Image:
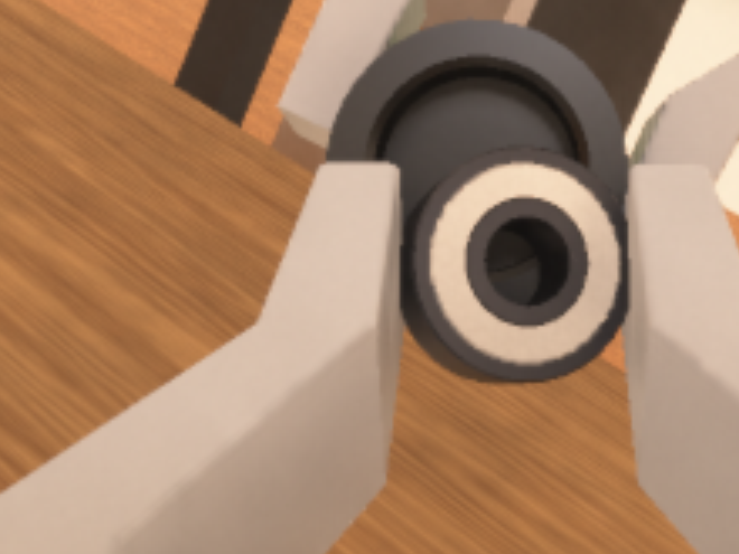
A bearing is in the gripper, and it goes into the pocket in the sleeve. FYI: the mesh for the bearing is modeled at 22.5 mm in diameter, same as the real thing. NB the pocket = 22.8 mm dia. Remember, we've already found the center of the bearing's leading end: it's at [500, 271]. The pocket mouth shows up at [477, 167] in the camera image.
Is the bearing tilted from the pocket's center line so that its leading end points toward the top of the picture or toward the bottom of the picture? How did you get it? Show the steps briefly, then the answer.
Leading end at [500, 271]
10 mm back along its center line: [524, 261]
If it were straight, that would be at [500, 274]
The difference has a component of 12.9 px toward the top of the picture
At about 10.57 px/mm, that's 12.9 / 10.57 = 1.2 mm
Its back end leans asin(1.2 / 10) = 7° that way, so its leading end points toward the bottom of the picture
Final answer: down
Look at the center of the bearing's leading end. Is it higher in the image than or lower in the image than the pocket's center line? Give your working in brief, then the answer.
Leading end at [500, 271], pocket at [477, 167]
Gap along the axis ≈ 3.8 mm
Pushed straight in, it lands at [500, 270]
Its miss has a component of 102.5 px toward the bottom of the picture
Scale that way ≈ 9.36 px/mm
Offset = 102.5 / 9.36 = 11.0 mm
Final answer: lower
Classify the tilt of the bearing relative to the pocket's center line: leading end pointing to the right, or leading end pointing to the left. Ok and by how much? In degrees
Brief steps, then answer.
Leading end at [500, 271]
10 mm back along its center line: [524, 261]
If it were straight, that would be at [500, 274]
The difference has a component of 24.8 px to the right
At about 10.32 px/mm, that's 24.8 / 10.32 = 2.4 mm
Its back end leans asin(2.4 / 10) = 14° that way, so its leading end points to the left
Final answer: left, 14°
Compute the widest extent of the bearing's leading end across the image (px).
219 px
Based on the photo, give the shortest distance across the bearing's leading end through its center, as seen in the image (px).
207 px
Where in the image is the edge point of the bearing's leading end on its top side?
[498, 164]
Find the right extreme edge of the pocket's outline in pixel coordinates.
[580, 168]
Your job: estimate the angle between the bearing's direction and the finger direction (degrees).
48°
